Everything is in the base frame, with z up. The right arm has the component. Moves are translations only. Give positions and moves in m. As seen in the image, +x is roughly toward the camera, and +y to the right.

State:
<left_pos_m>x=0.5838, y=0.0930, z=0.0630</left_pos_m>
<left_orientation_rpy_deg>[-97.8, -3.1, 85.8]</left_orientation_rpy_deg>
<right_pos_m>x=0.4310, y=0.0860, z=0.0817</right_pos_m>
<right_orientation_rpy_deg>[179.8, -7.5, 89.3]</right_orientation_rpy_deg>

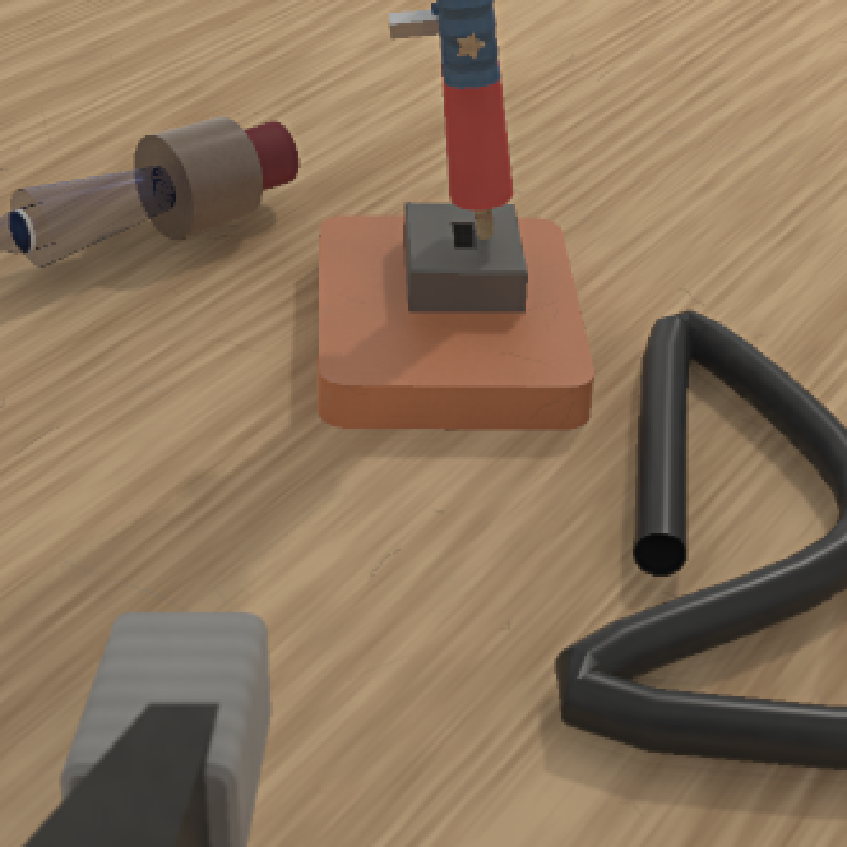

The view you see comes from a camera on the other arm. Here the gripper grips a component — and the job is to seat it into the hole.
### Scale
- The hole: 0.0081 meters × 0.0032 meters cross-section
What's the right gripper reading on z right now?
0.0817
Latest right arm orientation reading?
[179.8, -7.5, 89.3]
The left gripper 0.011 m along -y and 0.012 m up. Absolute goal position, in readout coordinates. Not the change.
x=0.5838, y=0.0820, z=0.0750
